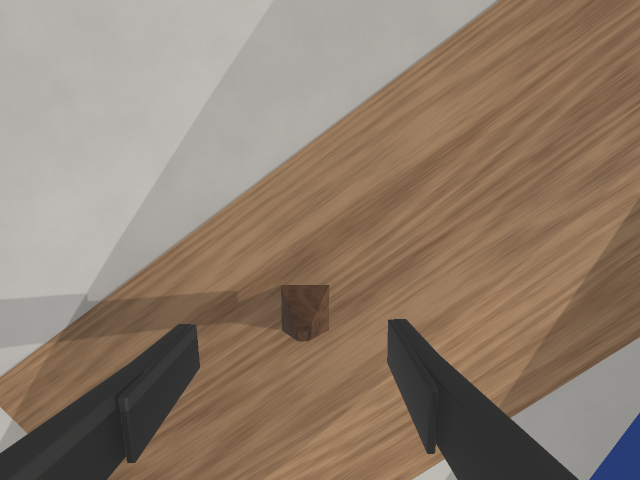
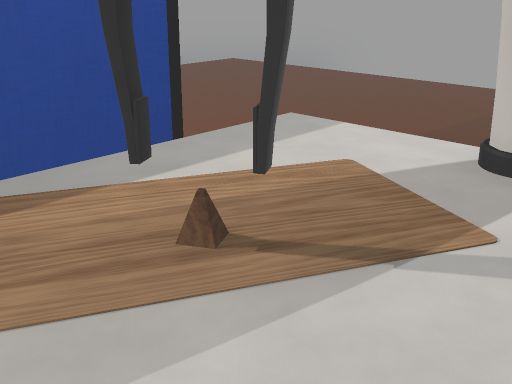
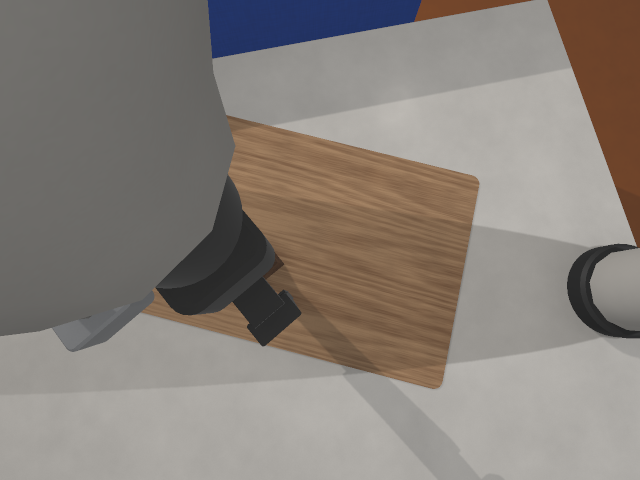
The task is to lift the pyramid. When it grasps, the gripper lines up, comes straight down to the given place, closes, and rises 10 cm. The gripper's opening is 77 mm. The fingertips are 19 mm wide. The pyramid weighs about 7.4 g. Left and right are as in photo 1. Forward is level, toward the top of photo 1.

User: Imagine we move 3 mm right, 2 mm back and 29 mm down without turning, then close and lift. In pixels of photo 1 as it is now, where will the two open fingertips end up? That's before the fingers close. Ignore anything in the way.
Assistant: (228, 319) and (377, 316)

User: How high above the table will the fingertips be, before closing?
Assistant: 27 mm

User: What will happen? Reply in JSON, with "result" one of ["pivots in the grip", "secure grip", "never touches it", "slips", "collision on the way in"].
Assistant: {"result": "secure grip"}
